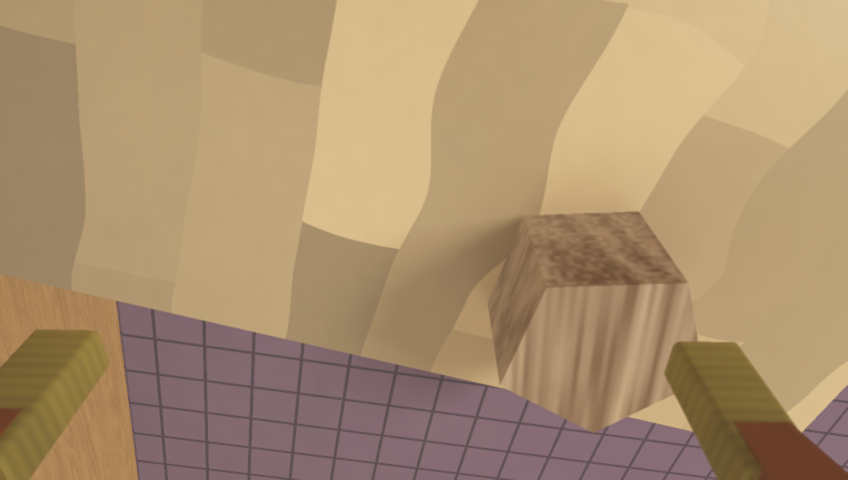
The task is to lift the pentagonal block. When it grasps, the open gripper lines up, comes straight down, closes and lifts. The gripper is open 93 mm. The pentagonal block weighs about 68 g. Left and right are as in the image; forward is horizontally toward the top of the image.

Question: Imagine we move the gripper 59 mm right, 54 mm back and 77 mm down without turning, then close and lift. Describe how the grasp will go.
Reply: It's held firmly, and lifts cleanly.
